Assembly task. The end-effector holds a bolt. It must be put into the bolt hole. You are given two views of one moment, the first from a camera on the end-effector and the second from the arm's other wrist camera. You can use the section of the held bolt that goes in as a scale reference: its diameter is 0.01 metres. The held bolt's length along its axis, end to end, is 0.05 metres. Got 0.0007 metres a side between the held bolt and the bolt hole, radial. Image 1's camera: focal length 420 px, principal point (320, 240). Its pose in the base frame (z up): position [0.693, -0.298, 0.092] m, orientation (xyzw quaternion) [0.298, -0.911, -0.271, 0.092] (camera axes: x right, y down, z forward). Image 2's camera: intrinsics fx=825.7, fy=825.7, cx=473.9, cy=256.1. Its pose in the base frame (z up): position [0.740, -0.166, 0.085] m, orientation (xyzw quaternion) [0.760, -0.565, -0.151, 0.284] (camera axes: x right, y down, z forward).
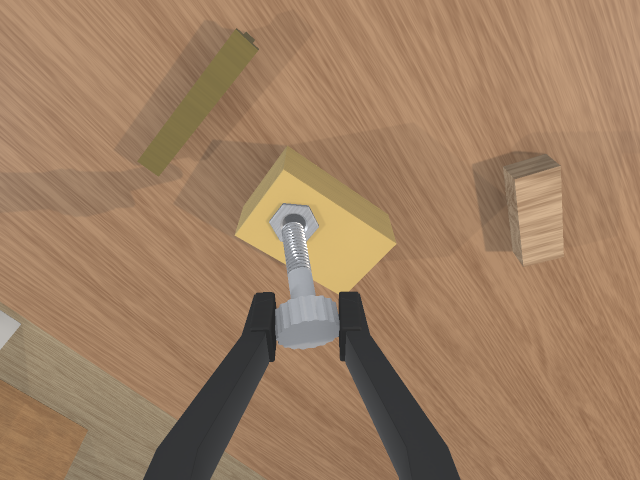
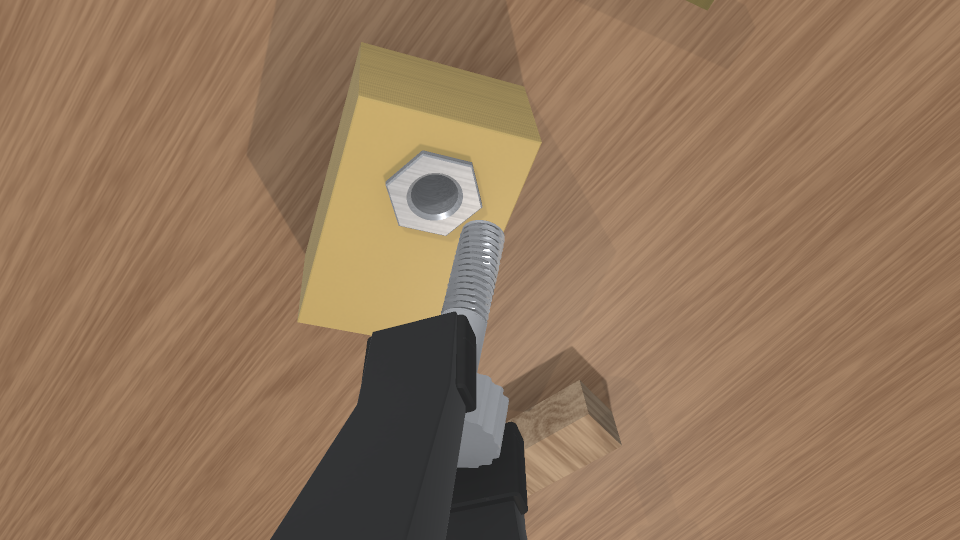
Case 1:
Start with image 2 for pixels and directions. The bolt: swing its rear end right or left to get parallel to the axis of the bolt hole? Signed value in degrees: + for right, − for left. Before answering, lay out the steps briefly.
Tip at (483, 233)
20 mm back along its center line: (466, 306)
If it were straight, that would be at (493, 291)
The difference has a component of 28.1 px left
At about 4.9 px/mm, that's 28.1 / 4.9 = 5.7 mm
Its rear end leans asin(5.7 / 20) = 17° that way, so its tip points right
Answer: 17
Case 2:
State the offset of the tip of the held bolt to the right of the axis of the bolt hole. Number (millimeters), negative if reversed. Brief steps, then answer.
Tip at (483, 233), bolt hole at (434, 197)
Gap along the axis ≈ 19.6 mm
Pushed straight in, it lands at (475, 186)
Its miss has a component of 41.5 px right
Scale that way ≈ 4.16 px/mm
Offset = 41.5 / 4.16 = 10.0 mm
Answer: 10.0
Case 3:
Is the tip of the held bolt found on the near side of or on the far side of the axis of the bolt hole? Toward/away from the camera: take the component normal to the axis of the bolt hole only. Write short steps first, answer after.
Image 2: tip at (483, 233), bolt hole at (434, 197)
Image 1: tip at (292, 228), bolt hole at (294, 225)
Let g be the gap along the axis, d the offset away from image 2's camera, and s the offset to the right in image 2
s ≈ 10.0 mm
In image 2 it looks 9.0 mm out along the axis: 0.55 g + 0.84 d - 0.04 s = 9.0
In image 1 it looks -0.5 mm across the axis (right is positive): 0.99 d + 0.11 s = -0.5
Solving: g = 19.6 mm, d = -1.6 mm
Answer: Near side
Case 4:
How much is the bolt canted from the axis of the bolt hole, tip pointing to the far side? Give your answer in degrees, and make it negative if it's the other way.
-13
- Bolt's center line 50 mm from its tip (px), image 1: (309, 334)
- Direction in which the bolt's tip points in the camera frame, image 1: [-0.16, -0.78, 0.60]
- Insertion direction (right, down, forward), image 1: [-0.01, -0.55, 0.84]
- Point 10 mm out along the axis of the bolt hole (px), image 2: (437, 220)
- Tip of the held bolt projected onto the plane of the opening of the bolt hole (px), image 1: (294, 206)
